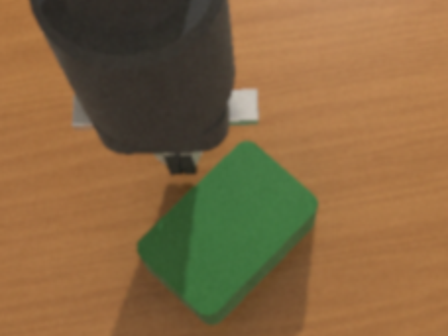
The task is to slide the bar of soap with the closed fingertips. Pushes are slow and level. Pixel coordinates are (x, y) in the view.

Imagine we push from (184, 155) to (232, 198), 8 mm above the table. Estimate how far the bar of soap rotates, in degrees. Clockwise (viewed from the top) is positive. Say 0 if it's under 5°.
20
